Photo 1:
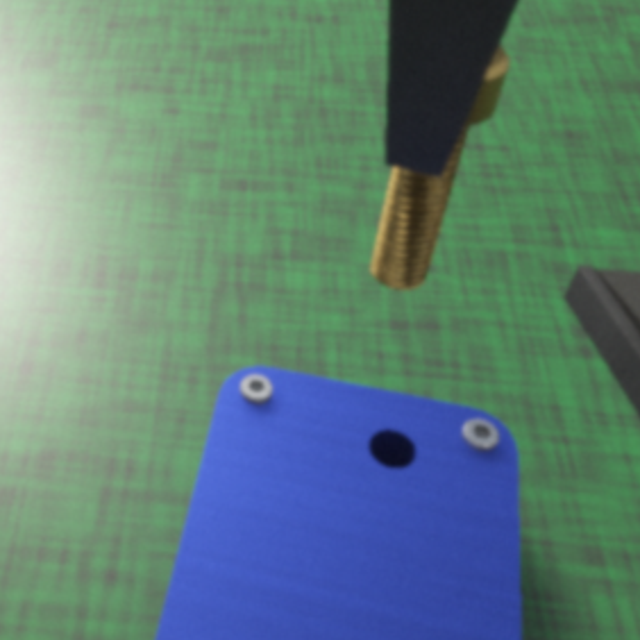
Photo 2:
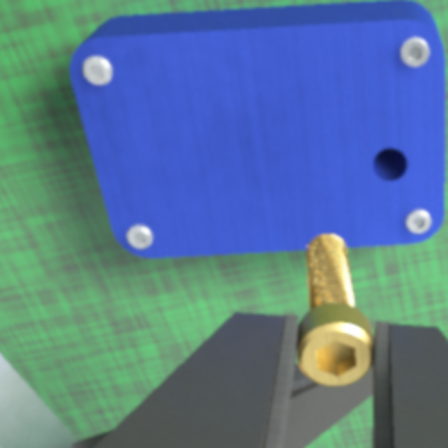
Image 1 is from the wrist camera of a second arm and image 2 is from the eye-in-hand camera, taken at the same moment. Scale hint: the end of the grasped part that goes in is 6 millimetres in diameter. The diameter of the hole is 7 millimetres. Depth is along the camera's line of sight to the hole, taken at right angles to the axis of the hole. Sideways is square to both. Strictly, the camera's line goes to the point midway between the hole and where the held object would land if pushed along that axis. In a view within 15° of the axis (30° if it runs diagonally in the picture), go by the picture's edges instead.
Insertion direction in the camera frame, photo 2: [-0.02, -0.59, 0.81]
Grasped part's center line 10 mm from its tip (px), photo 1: (417, 198)
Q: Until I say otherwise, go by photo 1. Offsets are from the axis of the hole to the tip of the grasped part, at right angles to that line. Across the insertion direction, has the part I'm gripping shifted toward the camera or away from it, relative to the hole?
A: It has shifted toward the camera.
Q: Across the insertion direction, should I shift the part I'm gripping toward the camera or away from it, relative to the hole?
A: I should shift it away from the camera.
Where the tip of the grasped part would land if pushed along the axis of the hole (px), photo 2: (333, 134)
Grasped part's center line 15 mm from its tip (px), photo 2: (331, 306)
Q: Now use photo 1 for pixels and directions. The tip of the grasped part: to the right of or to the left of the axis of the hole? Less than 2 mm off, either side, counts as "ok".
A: Left
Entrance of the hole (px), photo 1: (392, 448)
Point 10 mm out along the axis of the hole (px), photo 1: (405, 408)
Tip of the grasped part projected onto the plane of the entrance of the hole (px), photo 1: (338, 499)
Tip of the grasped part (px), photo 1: (398, 273)
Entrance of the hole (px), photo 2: (390, 164)
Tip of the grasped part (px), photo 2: (326, 251)
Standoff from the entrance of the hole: 46.2 mm
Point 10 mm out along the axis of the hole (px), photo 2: (392, 186)
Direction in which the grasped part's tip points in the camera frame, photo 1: [0.01, 0.75, 0.67]
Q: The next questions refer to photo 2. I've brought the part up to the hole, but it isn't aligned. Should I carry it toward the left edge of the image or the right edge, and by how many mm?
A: The right edge, 10.9 mm
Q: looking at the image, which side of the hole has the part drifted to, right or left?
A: left
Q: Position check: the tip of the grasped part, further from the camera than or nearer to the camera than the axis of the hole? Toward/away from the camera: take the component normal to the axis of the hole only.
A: Nearer
